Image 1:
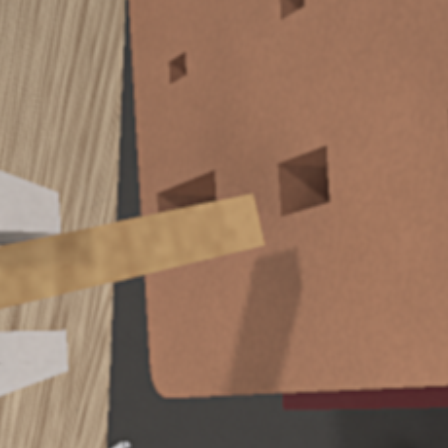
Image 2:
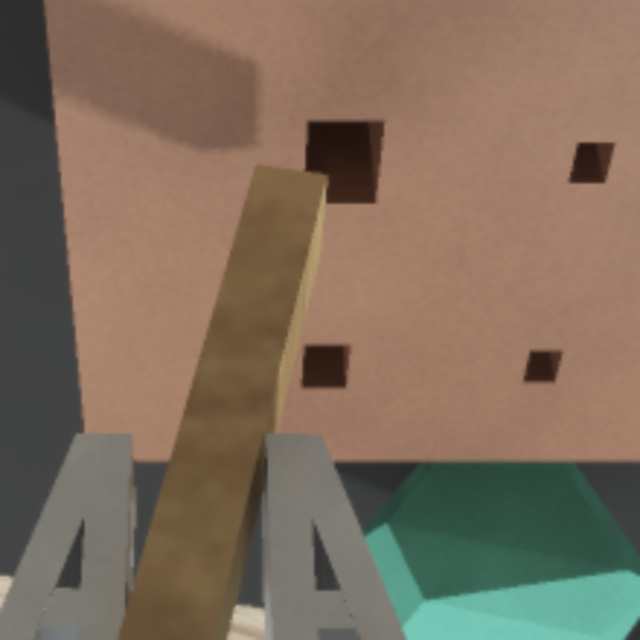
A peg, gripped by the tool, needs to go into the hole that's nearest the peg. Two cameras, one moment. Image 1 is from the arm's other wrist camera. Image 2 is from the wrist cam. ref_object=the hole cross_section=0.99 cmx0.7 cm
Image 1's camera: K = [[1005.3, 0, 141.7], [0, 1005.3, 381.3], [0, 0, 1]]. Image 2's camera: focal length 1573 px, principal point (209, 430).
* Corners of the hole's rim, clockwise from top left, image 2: (307, 120), (385, 120), (376, 203), (302, 203)
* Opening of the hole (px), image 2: (342, 163)

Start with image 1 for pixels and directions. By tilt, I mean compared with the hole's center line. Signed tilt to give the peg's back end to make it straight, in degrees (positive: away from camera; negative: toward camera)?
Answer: +4°

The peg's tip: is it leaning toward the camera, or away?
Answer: away
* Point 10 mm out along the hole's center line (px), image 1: (237, 178)

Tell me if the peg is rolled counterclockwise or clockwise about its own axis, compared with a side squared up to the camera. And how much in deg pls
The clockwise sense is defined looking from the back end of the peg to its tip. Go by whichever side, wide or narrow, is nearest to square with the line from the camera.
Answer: Counterclockwise, 2°
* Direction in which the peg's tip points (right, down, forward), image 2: [0.21, -0.77, 0.61]

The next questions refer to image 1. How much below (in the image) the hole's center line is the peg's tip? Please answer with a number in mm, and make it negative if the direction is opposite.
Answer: 5.7
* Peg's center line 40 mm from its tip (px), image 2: (190, 579)
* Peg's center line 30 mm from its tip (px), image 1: (22, 274)
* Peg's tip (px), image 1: (237, 225)

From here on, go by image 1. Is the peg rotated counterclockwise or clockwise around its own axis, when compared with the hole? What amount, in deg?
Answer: Clockwise, 1°
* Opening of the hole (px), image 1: (303, 182)
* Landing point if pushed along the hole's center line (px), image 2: (286, 142)
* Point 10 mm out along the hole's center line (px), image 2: (348, 236)
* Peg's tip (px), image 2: (289, 206)
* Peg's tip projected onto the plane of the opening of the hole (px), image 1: (293, 227)
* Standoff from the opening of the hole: 8.7 mm

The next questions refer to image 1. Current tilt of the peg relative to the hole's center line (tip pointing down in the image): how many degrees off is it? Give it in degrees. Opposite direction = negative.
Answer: -11

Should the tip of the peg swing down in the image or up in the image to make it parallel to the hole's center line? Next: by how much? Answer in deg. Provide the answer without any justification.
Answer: Down, 11°

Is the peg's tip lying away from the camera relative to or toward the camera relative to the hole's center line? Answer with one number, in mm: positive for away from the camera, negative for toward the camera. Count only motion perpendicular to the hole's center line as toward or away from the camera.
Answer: 1.2

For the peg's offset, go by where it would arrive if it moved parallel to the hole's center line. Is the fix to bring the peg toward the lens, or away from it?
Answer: Toward the lens, 1.2 mm.
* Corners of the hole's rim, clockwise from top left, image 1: (277, 163), (326, 144), (330, 202), (281, 217)
